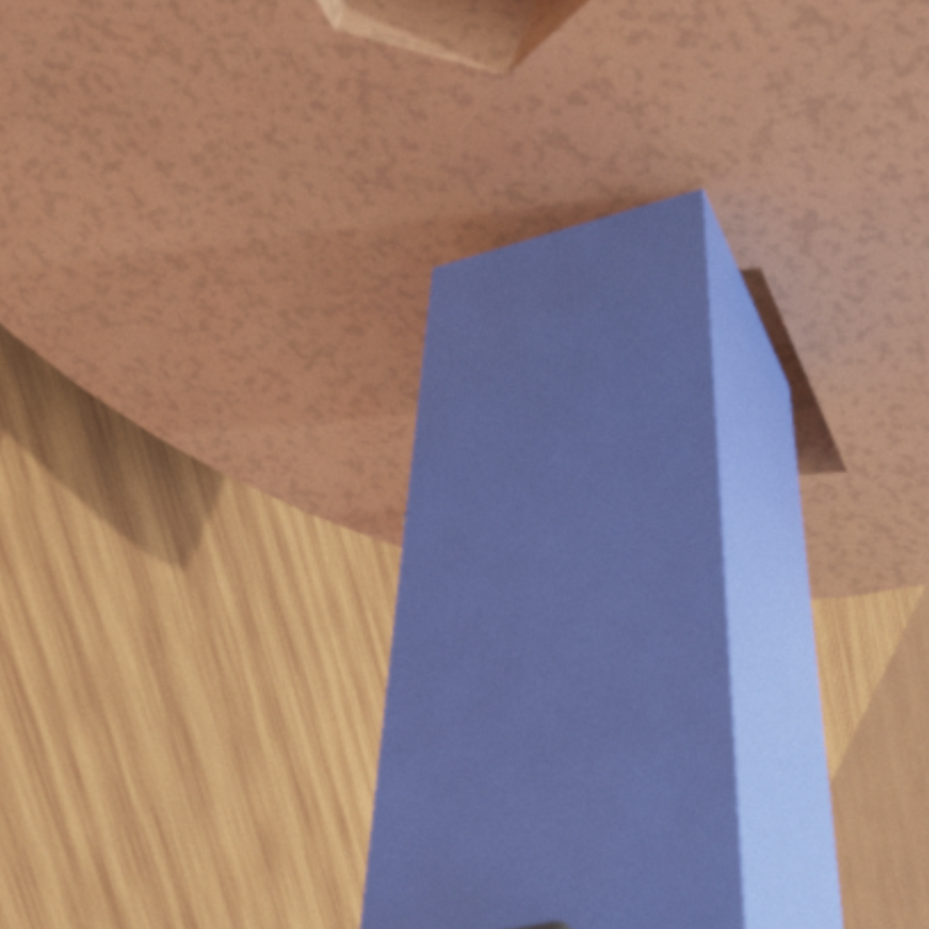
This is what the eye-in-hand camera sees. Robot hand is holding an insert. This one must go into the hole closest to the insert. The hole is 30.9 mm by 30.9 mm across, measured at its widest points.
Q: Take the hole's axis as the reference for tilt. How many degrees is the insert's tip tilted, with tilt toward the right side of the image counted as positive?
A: -11°

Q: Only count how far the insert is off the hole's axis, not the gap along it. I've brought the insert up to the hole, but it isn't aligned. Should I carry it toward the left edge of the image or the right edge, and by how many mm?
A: The right edge, 6.4 mm

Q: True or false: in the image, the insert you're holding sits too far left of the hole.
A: True

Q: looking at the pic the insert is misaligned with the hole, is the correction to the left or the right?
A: to the right

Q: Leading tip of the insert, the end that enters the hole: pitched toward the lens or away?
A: Away

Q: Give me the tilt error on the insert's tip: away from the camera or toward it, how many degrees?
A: Away from the camera, 8°

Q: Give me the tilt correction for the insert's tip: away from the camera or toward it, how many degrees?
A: Toward the camera, 8°

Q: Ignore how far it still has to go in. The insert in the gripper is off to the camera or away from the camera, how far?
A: To the camera, 11.0 mm.

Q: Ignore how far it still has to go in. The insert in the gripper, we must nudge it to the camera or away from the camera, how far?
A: Away from the camera, 11.0 mm.

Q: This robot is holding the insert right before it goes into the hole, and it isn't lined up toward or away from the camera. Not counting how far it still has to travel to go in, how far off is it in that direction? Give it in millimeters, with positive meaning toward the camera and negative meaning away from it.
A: +11.0 mm
